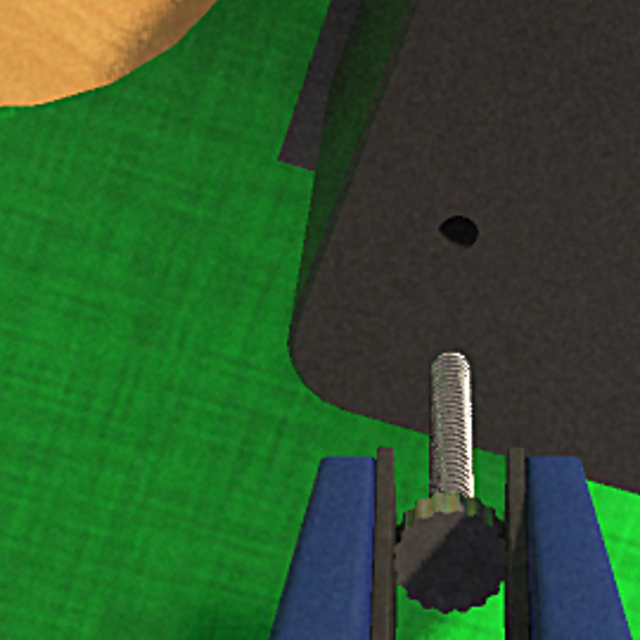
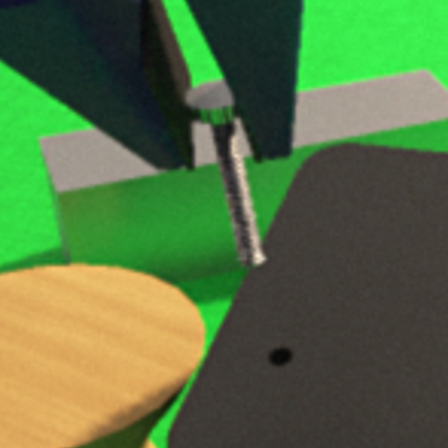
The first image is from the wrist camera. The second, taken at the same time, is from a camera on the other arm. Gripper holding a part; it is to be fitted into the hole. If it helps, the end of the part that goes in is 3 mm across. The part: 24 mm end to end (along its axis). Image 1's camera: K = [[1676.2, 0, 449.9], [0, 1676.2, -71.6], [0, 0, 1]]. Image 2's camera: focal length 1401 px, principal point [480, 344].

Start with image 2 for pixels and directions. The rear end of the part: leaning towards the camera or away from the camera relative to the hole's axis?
away

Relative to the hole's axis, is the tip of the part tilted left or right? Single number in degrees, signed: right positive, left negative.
-2

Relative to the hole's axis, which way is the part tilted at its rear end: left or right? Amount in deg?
right, 2°
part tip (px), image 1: [450, 368]
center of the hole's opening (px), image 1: [458, 233]
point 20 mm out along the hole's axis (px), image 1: [456, 382]
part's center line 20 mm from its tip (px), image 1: [450, 527]
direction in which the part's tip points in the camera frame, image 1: [0.00, -0.24, 0.97]
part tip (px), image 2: [251, 260]
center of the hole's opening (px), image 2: [280, 356]
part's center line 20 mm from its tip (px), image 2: [221, 121]
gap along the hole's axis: 18.3 mm
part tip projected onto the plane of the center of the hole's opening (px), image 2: [277, 357]
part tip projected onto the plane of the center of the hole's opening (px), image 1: [453, 234]

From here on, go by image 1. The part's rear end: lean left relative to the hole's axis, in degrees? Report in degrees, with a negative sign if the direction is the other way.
-1
